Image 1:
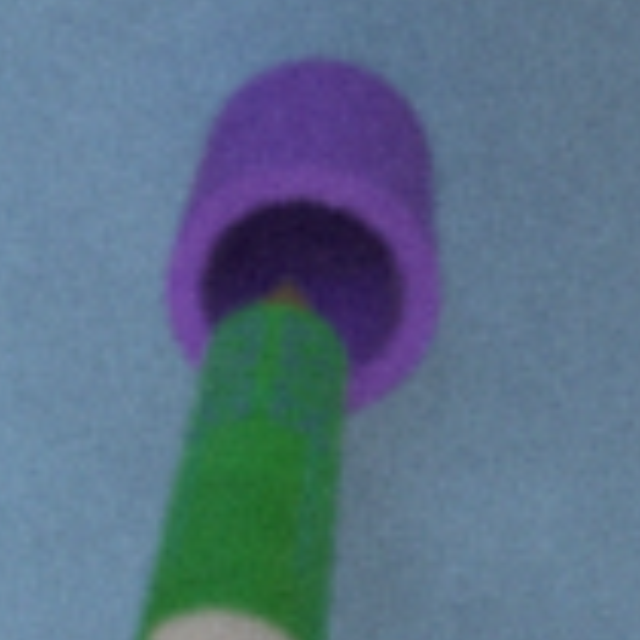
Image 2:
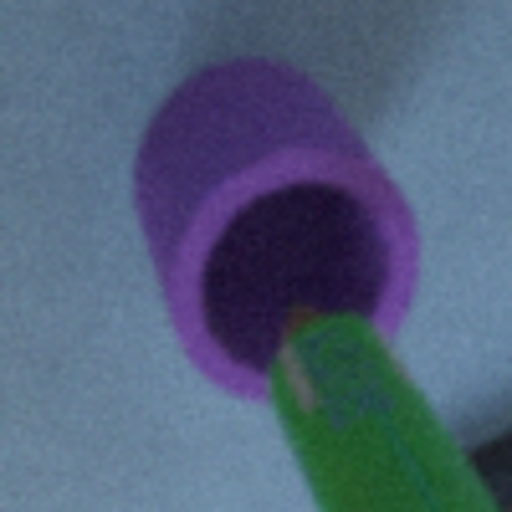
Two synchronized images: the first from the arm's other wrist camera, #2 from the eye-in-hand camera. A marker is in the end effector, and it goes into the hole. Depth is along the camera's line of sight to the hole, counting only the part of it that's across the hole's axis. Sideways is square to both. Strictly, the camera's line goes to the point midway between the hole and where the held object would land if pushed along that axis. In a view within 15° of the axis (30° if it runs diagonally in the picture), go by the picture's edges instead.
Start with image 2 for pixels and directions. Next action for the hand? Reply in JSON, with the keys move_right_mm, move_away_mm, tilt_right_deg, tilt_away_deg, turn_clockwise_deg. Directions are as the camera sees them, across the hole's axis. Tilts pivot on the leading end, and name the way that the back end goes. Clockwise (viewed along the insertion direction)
{"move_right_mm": 1.3, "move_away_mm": -1.9, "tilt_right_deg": -1, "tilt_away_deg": 0, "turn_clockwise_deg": 0}
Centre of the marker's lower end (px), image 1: (289, 286)
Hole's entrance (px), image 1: (301, 297)
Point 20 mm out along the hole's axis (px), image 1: (291, 376)
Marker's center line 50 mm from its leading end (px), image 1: (250, 524)
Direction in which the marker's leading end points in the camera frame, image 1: [0.17, -0.35, 0.92]
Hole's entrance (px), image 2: (294, 282)
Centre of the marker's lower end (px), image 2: (294, 309)
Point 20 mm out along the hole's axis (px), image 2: (328, 347)
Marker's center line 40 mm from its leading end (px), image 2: (373, 456)
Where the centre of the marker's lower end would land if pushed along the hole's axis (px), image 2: (291, 303)
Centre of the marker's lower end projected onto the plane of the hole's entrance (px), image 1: (289, 279)
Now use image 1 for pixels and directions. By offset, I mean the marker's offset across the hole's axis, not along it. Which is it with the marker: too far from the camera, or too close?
Too close to the camera, 1.8 mm.
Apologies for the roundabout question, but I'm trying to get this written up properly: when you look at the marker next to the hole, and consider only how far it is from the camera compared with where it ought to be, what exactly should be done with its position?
Move it farther from the camera
